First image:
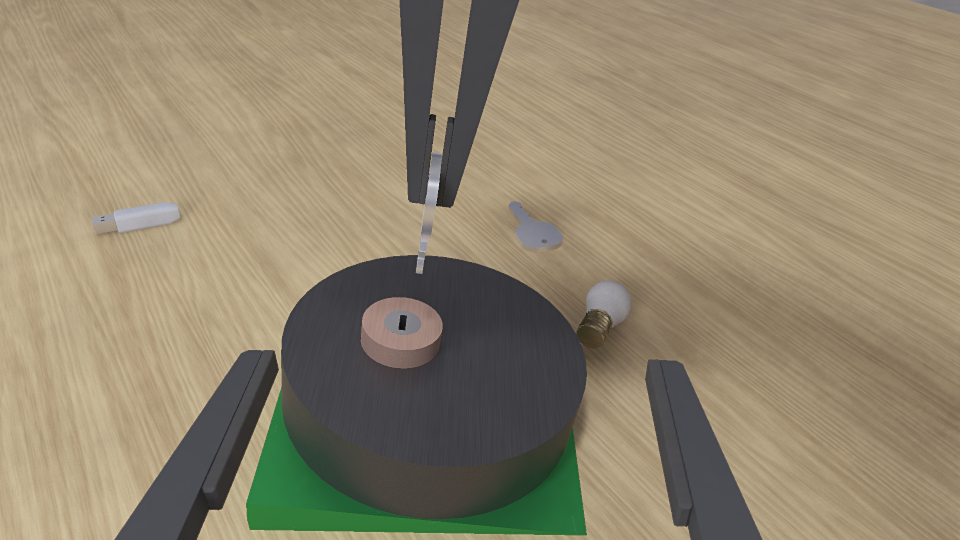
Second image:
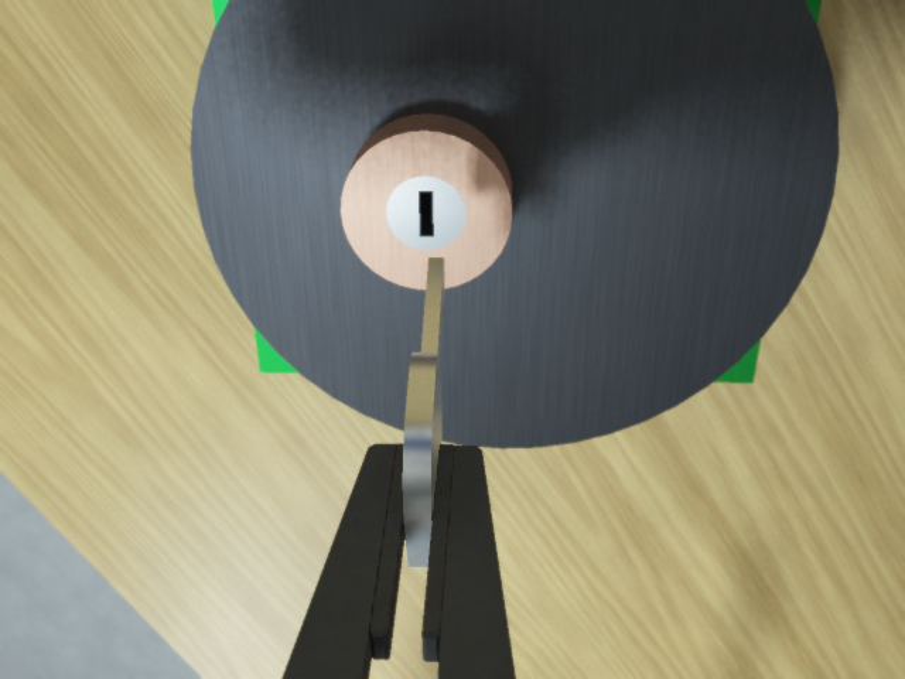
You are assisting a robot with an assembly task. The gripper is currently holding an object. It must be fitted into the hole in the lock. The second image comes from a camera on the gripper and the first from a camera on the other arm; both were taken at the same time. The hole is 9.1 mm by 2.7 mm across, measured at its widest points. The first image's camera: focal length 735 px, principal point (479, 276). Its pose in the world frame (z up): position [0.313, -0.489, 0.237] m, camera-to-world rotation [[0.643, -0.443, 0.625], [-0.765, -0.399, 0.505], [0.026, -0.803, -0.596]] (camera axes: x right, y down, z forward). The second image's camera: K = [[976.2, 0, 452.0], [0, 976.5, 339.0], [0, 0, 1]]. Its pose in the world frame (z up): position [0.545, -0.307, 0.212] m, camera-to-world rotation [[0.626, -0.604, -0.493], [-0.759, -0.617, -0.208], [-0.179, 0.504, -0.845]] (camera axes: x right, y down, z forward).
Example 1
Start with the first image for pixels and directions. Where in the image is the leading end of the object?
(419, 270)
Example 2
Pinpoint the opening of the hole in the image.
(402, 322)
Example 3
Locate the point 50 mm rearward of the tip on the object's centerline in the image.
(434, 172)
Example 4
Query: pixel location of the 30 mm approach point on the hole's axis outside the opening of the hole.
(410, 261)
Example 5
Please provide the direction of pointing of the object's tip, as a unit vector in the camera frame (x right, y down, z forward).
[-0.16, 0.63, 0.76]
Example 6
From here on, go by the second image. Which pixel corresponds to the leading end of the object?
(437, 266)
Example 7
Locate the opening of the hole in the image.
(426, 214)
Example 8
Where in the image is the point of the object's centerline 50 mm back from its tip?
(420, 522)
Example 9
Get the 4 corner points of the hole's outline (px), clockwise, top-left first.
(418, 190), (433, 190), (434, 236), (419, 236)
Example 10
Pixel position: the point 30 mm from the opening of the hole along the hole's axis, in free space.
(412, 289)
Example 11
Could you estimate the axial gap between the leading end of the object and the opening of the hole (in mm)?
24.9 mm
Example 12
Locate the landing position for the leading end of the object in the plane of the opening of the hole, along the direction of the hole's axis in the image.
(446, 206)
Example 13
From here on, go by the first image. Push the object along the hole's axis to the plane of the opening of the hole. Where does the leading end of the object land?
(412, 321)
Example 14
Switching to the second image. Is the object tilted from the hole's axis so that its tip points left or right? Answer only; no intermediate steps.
Left
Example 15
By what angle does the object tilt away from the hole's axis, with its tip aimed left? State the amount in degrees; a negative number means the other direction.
+3.1
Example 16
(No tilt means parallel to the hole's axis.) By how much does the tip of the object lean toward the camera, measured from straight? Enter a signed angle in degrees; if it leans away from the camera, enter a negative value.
12.9°
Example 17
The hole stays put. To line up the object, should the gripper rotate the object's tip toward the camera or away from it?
Rotate the tip 12.9° away from the camera.
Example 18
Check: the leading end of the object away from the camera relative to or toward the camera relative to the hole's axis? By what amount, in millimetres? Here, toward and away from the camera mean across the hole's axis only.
Toward, 2.2 mm
